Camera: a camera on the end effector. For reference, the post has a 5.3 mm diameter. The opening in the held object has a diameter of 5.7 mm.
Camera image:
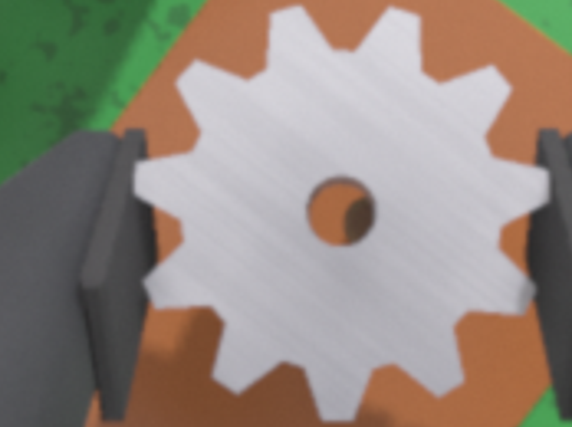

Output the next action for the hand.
Swing the held object's back end 3 degrees left, pivoting on its leading end. Shift the held object 3 mm right and 1 mm toward the bottom of the picture. Then guide it straight on.
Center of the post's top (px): [370, 223]
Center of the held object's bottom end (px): [341, 216]
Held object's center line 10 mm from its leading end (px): [341, 212]
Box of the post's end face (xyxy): [351, 203, 390, 243]
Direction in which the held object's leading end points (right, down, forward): [0.00, 0.00, 1.00]
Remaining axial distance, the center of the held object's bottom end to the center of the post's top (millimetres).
Hard to tell when looking along the axis: probably 0 to 7 mm. A look from the side would settle it.
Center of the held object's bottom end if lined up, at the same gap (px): [369, 222]
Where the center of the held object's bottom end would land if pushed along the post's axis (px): [343, 217]
